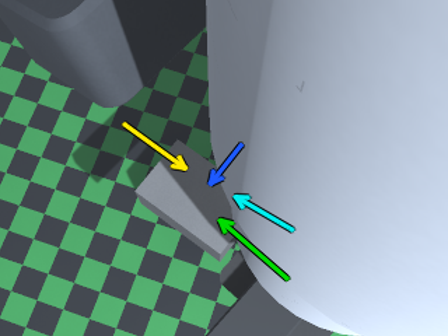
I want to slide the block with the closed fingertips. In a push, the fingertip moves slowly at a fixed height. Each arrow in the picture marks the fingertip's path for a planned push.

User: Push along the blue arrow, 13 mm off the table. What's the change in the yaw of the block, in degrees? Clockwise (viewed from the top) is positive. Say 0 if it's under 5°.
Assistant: 0
